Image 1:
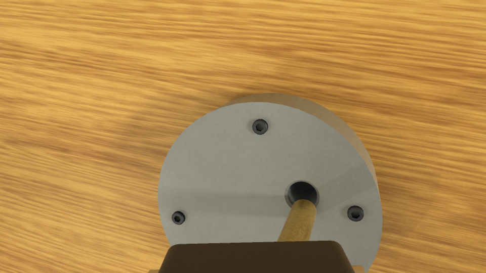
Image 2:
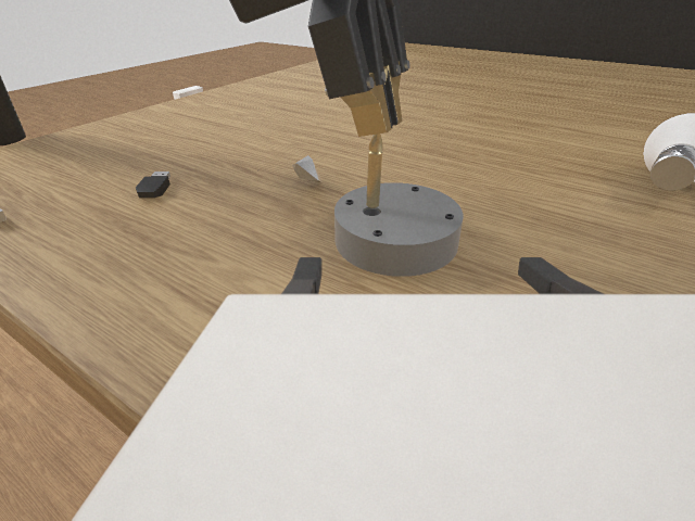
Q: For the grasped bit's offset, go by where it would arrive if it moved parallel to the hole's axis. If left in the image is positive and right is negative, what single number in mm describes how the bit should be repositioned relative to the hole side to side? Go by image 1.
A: +2.0 mm
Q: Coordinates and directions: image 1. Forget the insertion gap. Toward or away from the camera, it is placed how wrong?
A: Too far away from the camera
